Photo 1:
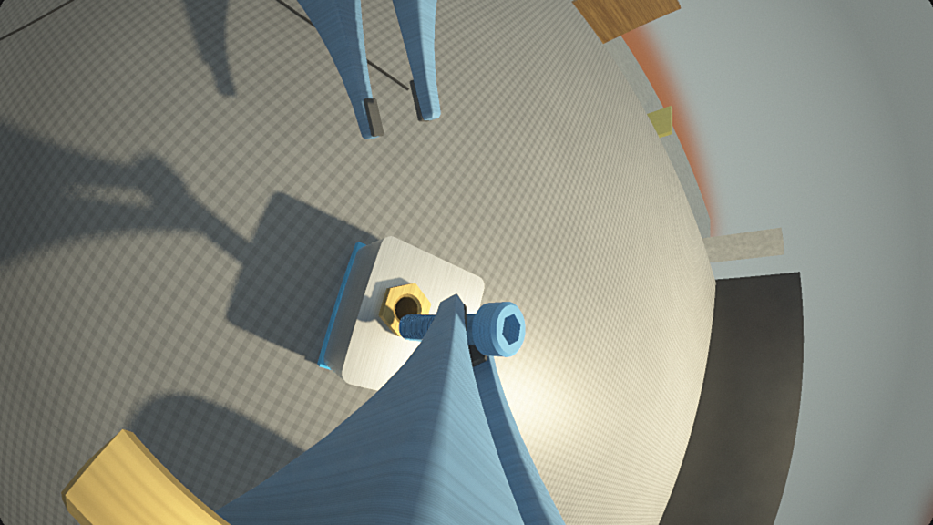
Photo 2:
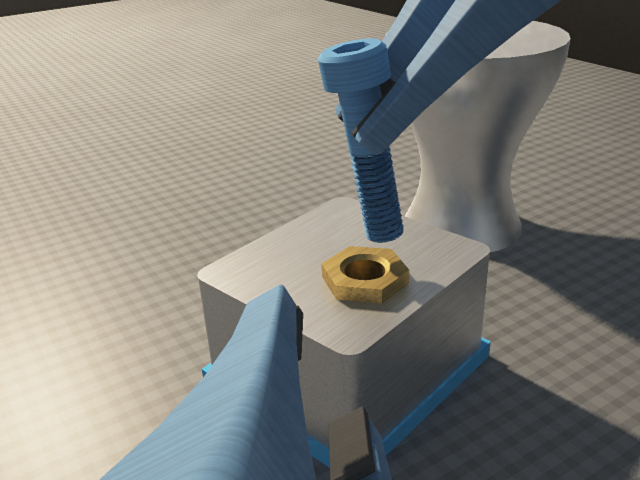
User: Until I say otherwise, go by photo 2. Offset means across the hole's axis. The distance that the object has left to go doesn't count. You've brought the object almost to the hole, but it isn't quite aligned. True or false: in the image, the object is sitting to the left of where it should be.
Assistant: False

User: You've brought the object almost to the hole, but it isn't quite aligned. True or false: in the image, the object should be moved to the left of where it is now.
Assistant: True

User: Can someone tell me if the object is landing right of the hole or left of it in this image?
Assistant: It's landing right of it.

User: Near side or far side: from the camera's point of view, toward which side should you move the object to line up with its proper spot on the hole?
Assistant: Near side

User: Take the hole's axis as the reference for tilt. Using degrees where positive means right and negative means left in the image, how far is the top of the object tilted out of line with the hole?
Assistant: -9°
